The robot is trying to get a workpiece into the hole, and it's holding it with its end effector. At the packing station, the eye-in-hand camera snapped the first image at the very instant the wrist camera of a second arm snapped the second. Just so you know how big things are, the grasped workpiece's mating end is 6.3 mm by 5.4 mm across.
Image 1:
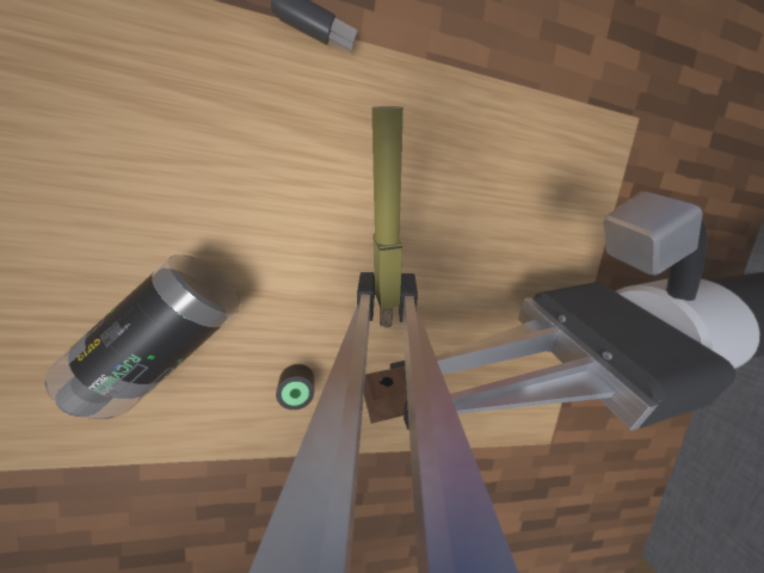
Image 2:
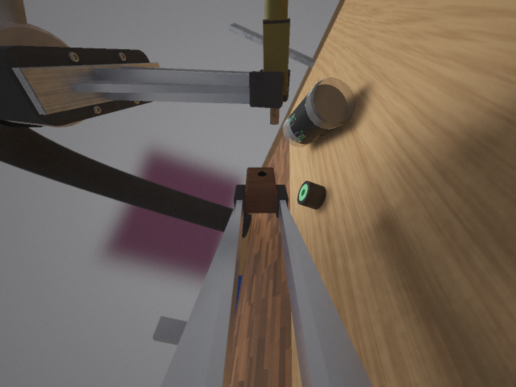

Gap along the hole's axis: 35 mm
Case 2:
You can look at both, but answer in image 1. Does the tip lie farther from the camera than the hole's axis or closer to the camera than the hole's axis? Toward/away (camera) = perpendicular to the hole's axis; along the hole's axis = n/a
Farther
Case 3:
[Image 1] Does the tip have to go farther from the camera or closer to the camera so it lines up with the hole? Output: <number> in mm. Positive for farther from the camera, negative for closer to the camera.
-7
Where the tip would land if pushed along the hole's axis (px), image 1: (384, 371)
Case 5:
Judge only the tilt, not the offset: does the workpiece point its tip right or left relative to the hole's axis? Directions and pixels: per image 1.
Right
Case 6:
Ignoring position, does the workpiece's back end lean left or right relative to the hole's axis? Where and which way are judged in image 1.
Left
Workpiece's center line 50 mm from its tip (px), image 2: (276, 13)
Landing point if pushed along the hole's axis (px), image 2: (272, 174)
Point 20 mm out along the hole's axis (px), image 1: (388, 355)
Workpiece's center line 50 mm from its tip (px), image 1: (387, 232)
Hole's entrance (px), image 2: (262, 173)
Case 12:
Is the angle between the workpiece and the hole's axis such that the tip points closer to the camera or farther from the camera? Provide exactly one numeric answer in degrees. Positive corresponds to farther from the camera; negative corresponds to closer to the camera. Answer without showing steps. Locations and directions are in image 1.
2
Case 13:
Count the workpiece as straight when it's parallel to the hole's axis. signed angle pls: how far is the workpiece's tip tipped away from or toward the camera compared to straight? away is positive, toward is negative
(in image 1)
+2°
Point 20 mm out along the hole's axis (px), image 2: (262, 146)
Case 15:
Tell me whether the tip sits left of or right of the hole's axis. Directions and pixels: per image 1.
Left
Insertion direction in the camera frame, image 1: [-0.02, 0.84, 0.54]
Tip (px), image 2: (274, 123)
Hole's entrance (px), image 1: (387, 381)
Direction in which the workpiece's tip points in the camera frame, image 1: [0.01, 0.82, 0.57]
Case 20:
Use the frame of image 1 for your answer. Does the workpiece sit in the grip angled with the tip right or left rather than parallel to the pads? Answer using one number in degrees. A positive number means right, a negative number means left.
2
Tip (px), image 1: (386, 324)
